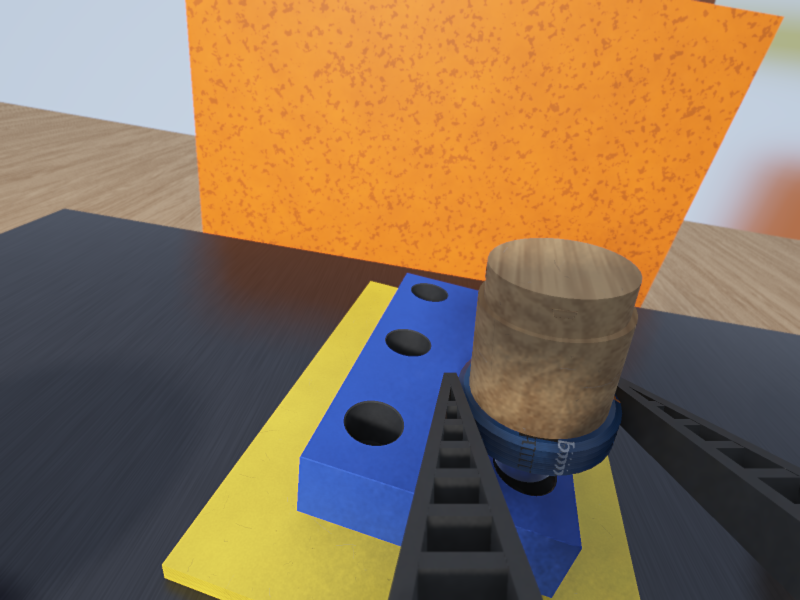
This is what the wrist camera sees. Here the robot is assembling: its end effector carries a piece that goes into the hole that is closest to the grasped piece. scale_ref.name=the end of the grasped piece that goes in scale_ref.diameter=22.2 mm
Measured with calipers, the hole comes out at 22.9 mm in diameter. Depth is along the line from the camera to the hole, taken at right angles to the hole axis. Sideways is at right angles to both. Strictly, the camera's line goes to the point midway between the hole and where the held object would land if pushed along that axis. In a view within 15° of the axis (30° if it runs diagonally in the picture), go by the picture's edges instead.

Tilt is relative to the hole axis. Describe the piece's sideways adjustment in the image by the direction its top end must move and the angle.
Right, 8°
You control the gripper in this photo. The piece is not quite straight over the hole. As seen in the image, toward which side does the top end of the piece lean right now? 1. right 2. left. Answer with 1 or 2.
2
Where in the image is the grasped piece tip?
(522, 458)
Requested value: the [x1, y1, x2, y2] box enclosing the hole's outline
[494, 443, 555, 494]
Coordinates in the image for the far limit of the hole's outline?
(532, 448)
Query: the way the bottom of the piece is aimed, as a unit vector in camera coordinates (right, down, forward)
[0.00, 0.87, 0.49]
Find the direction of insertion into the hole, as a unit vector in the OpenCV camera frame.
[-0.15, 0.86, 0.49]
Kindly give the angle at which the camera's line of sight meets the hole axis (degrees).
46 degrees
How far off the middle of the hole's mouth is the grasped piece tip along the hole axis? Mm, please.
3.4 mm
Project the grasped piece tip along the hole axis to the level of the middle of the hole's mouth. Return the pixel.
(520, 464)
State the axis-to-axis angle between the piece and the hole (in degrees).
9 degrees
